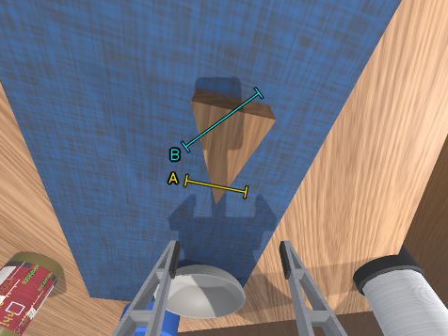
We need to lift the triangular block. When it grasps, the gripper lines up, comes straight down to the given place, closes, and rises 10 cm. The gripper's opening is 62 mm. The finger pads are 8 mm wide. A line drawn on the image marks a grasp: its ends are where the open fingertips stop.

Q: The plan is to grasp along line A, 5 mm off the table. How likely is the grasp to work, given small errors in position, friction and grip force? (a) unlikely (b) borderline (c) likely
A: c
